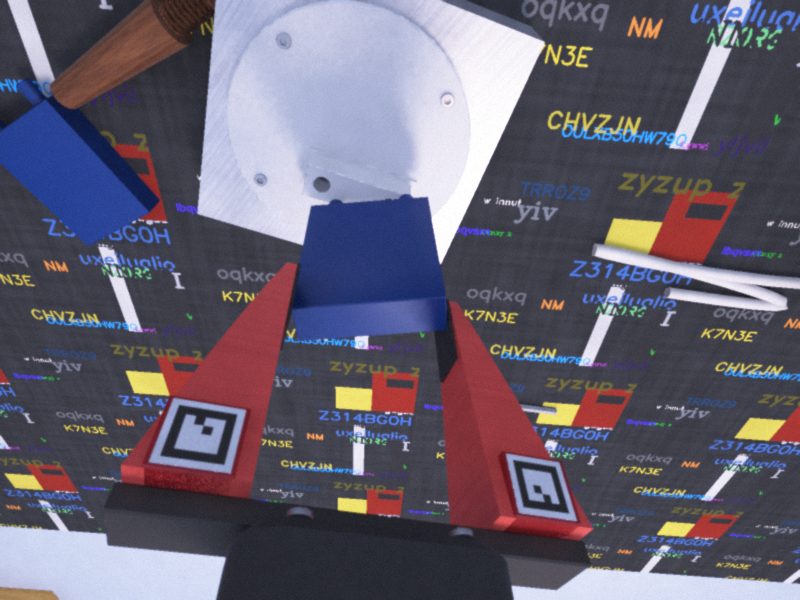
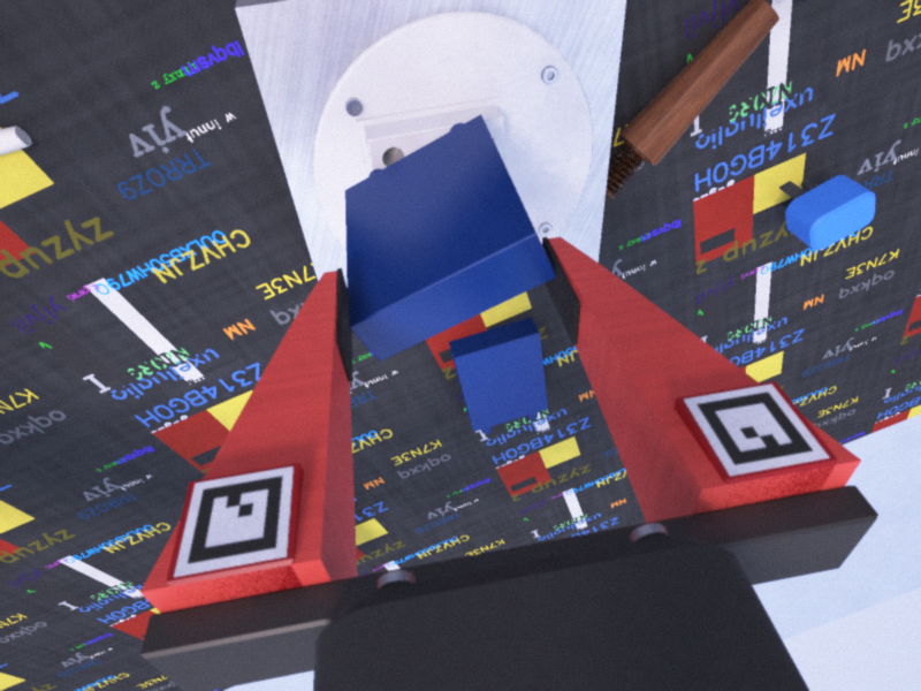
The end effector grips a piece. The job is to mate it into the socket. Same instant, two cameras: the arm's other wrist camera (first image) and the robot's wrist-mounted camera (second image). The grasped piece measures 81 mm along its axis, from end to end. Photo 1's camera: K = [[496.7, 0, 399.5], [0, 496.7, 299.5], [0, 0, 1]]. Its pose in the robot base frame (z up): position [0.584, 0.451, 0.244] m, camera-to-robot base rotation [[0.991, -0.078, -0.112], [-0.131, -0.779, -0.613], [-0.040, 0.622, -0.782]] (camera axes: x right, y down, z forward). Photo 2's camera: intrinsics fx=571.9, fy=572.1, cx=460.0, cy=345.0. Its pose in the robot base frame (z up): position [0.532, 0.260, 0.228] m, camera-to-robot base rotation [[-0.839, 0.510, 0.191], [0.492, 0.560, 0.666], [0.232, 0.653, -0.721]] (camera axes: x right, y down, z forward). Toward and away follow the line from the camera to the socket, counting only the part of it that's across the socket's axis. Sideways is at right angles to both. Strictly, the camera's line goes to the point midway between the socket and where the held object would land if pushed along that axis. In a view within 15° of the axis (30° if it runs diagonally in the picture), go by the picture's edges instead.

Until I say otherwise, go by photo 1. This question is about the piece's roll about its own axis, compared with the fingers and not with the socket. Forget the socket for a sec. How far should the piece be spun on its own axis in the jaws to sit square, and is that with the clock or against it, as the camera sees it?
22 degrees with the clock
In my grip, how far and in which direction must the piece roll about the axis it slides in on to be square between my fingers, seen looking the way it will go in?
22° clockwise
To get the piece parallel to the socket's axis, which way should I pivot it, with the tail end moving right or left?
left
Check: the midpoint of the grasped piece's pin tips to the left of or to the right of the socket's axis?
right
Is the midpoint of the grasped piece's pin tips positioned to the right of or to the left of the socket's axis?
right
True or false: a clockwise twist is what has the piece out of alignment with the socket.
False
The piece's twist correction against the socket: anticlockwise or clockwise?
The twist correction is clockwise.
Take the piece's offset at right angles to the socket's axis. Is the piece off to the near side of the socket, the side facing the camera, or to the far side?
far
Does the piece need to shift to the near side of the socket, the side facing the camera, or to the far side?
near
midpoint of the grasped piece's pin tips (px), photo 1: (371, 203)
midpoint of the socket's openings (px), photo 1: (355, 195)
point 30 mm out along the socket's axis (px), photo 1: (347, 229)
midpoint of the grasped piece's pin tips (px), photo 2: (418, 155)
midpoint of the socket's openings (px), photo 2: (438, 150)
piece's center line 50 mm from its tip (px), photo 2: (436, 233)
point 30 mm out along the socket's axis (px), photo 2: (458, 189)
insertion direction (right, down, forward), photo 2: [-0.23, -0.65, 0.72]
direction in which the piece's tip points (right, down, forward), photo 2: [-0.16, -0.68, 0.72]
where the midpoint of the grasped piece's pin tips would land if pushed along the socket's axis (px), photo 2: (417, 153)
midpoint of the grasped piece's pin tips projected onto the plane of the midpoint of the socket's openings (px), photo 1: (371, 201)
